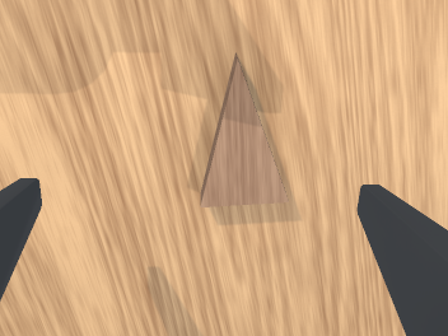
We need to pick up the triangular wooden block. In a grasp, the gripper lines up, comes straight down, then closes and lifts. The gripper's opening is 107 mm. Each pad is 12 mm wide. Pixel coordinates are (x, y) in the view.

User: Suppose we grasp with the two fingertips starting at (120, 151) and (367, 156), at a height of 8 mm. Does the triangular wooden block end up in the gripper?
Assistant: Yes
